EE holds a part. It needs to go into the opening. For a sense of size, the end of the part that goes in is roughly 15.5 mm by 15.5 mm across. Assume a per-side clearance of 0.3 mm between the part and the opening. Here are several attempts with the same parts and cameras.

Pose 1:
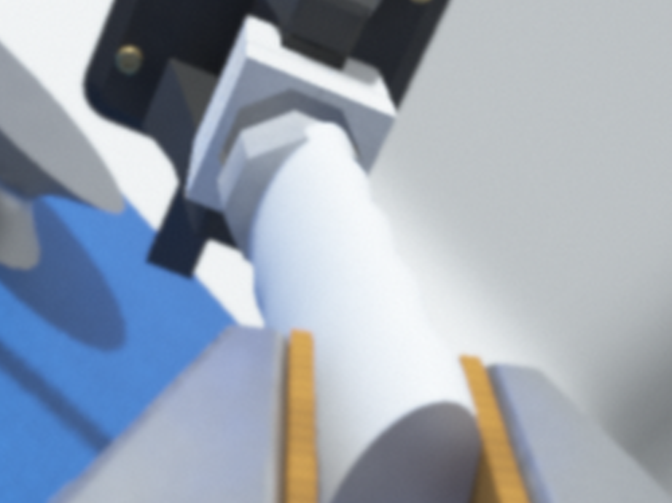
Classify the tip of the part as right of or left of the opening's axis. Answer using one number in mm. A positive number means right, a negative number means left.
-0.2
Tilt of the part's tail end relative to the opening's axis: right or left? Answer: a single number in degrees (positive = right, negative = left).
5
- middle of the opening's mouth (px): (289, 157)
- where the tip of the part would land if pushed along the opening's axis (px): (288, 159)

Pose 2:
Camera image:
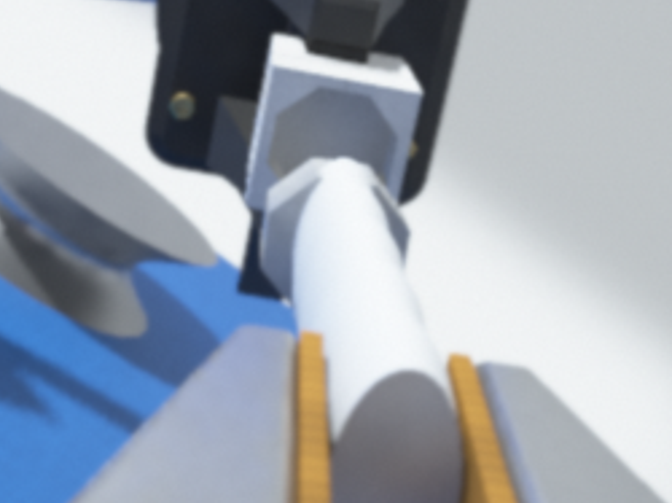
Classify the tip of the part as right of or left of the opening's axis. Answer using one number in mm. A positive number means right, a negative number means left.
-1.7
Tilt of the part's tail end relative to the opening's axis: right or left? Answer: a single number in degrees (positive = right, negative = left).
2
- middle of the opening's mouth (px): (332, 150)
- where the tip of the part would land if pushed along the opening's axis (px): (324, 181)

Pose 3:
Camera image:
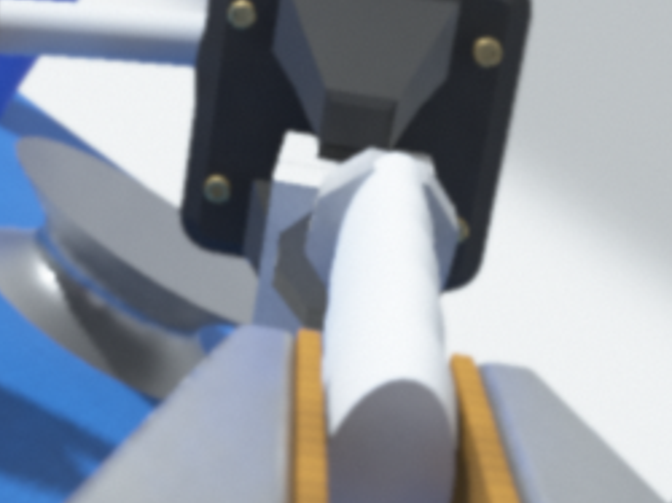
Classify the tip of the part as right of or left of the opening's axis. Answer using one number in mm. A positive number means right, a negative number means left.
4.3
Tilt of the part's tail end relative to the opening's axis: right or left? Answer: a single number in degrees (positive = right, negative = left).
-1
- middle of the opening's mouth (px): (343, 271)
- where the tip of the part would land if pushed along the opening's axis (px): (381, 215)

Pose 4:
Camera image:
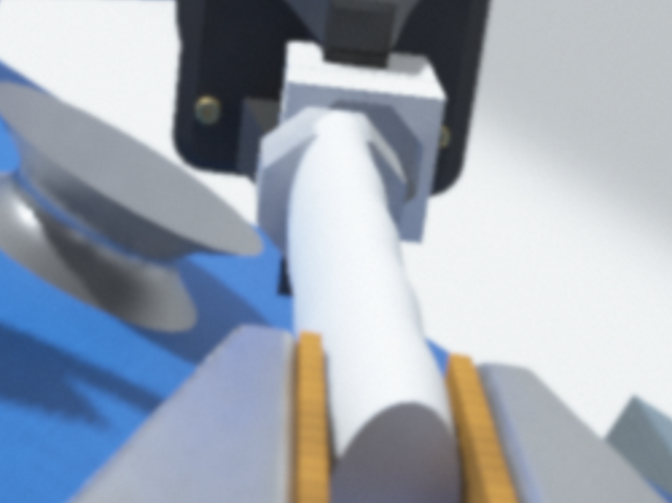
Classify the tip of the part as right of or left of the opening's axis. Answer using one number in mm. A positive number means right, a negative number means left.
-3.9
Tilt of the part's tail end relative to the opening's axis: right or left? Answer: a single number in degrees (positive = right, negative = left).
3
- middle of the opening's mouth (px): (356, 163)
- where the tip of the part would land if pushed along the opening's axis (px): (322, 141)

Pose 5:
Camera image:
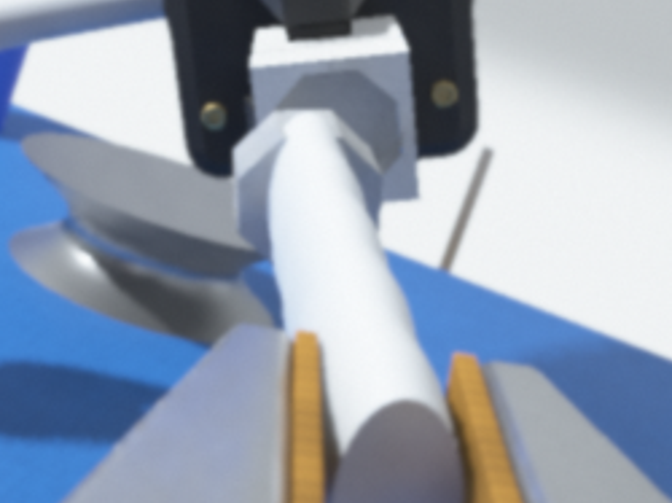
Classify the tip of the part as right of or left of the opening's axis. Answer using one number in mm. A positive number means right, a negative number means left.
-4.5
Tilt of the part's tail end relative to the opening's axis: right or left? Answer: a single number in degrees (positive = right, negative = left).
6
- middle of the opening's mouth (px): (336, 134)
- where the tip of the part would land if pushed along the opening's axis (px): (300, 142)

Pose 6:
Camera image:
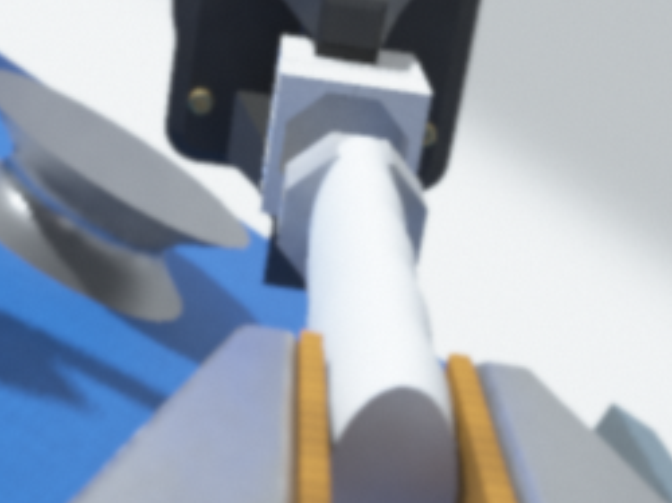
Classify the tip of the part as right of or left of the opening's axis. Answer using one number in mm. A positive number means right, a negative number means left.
0.0
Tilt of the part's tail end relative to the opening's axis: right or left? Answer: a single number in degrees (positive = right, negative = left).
0
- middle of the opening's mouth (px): (343, 154)
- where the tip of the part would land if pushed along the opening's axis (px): (343, 154)

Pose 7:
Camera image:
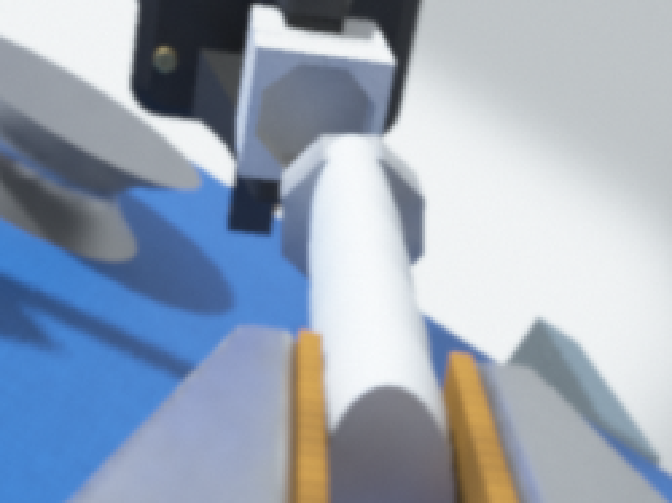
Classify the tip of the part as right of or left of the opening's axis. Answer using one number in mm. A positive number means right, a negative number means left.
1.8
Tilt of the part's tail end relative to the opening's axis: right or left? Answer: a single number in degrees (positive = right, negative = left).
-3
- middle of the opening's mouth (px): (315, 120)
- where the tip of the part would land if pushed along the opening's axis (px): (327, 114)

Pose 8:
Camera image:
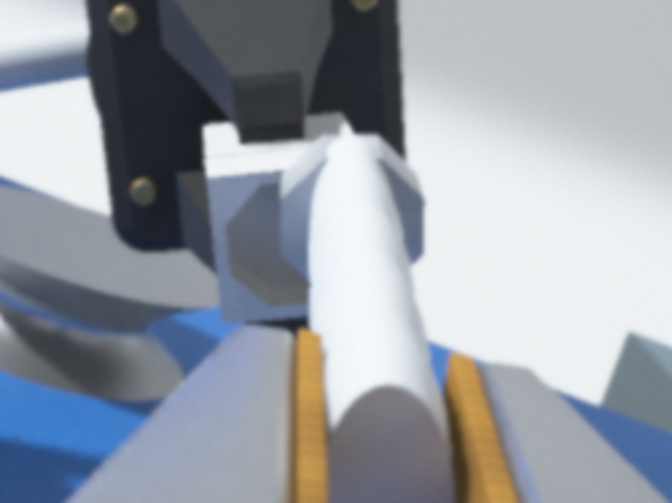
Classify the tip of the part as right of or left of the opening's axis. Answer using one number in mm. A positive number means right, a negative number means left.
8.1
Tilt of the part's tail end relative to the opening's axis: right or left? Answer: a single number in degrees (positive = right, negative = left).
-6
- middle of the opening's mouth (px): (293, 244)
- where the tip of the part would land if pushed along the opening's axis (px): (341, 180)
